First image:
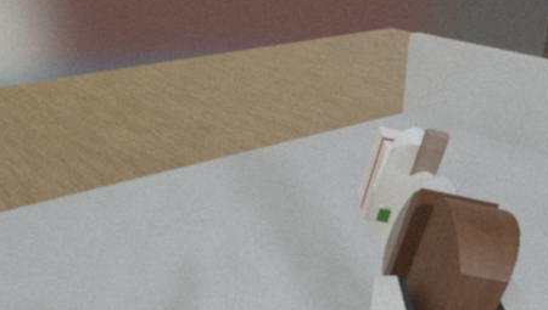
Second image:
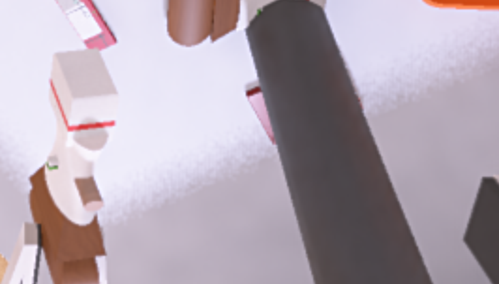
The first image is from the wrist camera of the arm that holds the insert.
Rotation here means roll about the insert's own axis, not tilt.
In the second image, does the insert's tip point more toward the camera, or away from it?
Toward

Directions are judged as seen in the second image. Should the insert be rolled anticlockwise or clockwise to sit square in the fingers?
Clockwise
